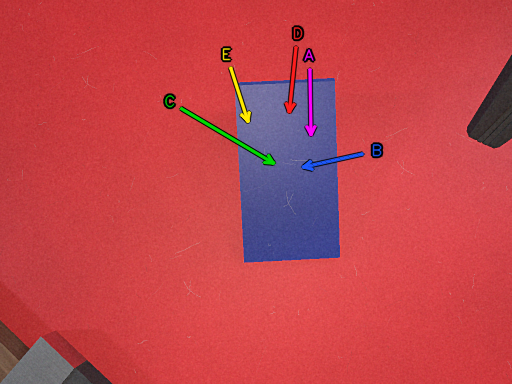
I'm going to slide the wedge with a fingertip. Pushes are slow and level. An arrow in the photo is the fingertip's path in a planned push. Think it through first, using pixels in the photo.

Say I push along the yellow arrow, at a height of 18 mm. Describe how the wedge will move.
Center of mass: [285, 152]
Path: [230, 67] to [247, 121]
Looking along the push, its line passes 18 mm right of the center of mass.
Pushing on the right turns it counterclockwise.
Answer: It slides, and turns counterclockwise by about 10° (seen from above).
